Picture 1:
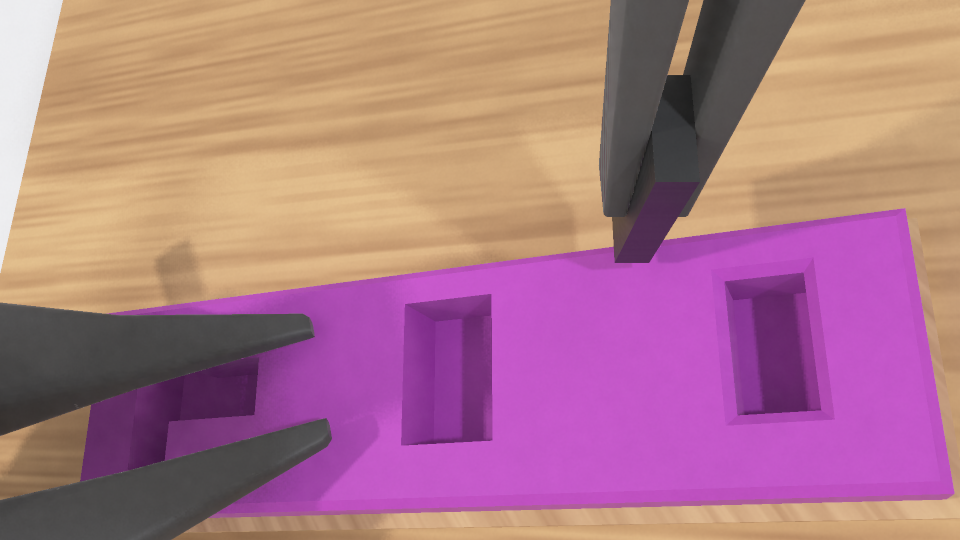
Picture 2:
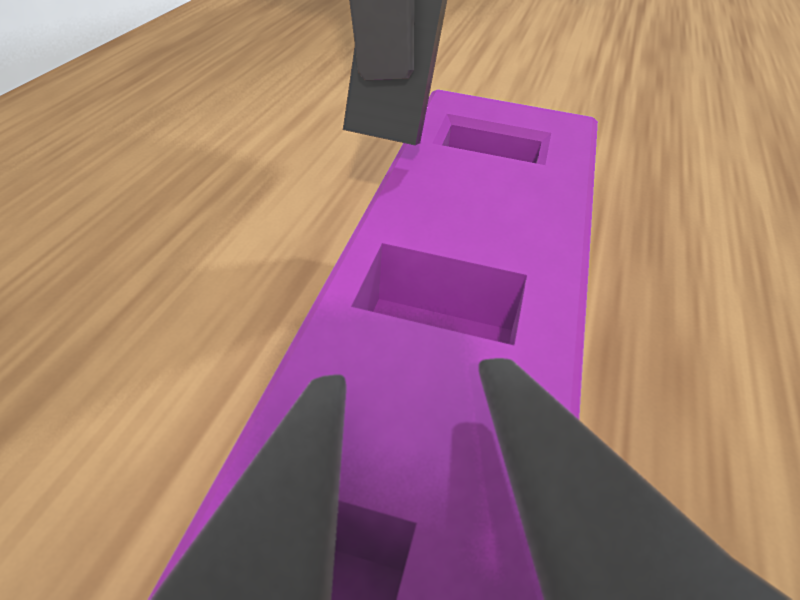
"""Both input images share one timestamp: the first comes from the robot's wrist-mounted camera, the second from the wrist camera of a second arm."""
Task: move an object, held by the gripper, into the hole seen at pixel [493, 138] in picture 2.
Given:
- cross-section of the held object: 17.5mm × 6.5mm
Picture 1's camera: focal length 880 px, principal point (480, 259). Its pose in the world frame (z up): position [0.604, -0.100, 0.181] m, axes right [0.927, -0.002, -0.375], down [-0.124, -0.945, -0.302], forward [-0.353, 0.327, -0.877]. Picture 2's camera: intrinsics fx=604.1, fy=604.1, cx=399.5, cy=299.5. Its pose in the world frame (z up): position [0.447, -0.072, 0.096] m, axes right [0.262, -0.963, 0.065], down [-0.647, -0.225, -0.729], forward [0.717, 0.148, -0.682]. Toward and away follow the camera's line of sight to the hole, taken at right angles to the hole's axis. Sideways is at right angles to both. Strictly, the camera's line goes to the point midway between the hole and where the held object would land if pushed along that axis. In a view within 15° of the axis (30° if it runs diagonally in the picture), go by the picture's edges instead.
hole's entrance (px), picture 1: (769, 340)
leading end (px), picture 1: (629, 219)
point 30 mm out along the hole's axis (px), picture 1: (752, 296)
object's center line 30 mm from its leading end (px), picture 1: (661, 152)
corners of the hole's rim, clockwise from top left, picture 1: (722, 278), (803, 269), (820, 408), (736, 413)
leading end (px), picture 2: (381, 136)
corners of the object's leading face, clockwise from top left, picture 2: (342, 130), (350, 128), (420, 143), (415, 145)
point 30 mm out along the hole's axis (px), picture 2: (515, 18)
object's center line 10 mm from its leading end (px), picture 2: (389, 92)
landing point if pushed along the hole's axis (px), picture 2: (380, 161)
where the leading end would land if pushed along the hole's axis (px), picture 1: (636, 230)

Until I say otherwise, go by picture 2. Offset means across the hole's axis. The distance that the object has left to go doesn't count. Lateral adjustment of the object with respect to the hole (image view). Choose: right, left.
Right

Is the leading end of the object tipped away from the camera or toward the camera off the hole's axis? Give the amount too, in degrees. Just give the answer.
toward, 22.1°

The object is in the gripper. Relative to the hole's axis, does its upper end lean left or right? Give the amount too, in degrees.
right, 4.5°

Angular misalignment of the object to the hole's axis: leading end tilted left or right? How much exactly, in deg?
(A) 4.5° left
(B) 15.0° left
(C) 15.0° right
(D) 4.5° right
A

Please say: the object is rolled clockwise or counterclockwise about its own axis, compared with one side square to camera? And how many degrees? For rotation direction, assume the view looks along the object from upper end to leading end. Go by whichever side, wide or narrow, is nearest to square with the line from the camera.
clockwise, 13.0°

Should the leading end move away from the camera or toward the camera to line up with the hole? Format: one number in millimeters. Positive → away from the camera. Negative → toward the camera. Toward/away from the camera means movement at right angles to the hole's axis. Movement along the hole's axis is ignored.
18.4

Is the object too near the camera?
Yes

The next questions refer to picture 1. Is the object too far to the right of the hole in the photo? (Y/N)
N

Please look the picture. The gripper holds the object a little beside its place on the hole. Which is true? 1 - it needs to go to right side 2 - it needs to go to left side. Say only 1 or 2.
1
